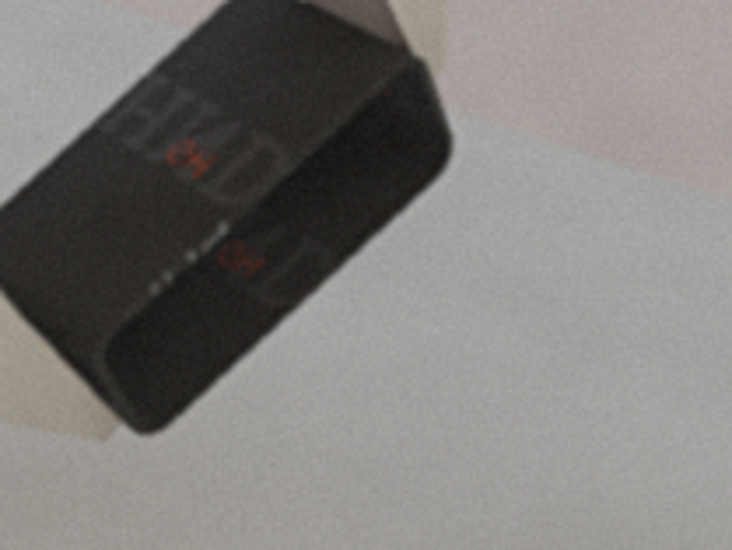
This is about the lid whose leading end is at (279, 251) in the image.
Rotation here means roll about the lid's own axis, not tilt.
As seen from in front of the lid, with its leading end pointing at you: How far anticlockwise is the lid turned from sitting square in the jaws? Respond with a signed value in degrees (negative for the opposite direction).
-8
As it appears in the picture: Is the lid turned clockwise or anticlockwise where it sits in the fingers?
Clockwise
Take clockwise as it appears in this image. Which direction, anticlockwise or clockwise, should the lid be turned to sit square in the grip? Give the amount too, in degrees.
Anticlockwise, 8°
